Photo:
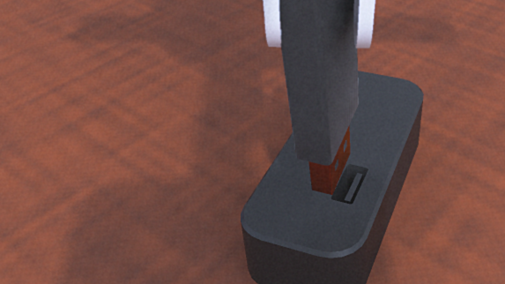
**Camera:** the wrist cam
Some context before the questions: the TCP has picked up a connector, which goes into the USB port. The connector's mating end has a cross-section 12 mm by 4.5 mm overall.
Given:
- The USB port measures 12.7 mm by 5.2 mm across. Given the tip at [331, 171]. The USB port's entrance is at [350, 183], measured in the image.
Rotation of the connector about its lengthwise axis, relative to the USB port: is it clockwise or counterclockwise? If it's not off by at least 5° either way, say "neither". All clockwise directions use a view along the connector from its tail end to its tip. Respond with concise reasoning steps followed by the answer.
Across its tip, its midline runs from [321, 169] to [342, 173]
Matched to the USB port, that would run from [321, 169] to [342, 173]
So it's rolled about 0°
So: neither

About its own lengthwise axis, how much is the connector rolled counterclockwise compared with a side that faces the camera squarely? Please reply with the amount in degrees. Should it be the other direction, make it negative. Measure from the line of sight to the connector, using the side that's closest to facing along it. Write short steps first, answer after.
Across its tip, its midline runs from [321, 169] to [342, 173]
Square to the camera, that would run from [320, 172] to [342, 170]
So it's rolled about 22° clockwise
So: -22

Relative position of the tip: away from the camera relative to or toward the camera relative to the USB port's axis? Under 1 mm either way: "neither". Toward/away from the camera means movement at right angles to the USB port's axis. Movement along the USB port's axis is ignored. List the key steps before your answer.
Tip at [331, 171], USB port at [350, 183]
Gap along the axis ≈ 11.8 mm
Pushed straight in, it lands at [332, 211]
Its miss has a component of 28.1 px toward the camera
Scale that way ≈ 3.15 px/mm
Offset = 28.1 / 3.15 = 8.9 mm
So: toward

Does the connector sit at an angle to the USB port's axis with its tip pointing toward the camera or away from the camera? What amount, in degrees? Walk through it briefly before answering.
If it were straight, the connector would be seen about 48° from end-on
It's seen about 41° from end-on
Its tail end leans 48 - 41 = 7° toward the camera, so its tip points away from the camera
So: away, 7°

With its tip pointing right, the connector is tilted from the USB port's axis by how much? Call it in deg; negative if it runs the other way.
2

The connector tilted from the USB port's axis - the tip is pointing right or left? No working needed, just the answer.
right

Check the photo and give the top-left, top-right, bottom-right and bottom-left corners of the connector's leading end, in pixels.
[330, 148], [350, 153], [332, 196], [311, 190]

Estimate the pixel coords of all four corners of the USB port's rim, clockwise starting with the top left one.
[348, 163], [368, 168], [352, 204], [330, 199]

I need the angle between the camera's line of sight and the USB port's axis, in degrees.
47°

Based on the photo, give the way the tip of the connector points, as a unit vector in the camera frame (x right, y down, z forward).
[0.06, 0.71, 0.71]

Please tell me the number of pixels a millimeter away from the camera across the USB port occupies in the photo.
3.0
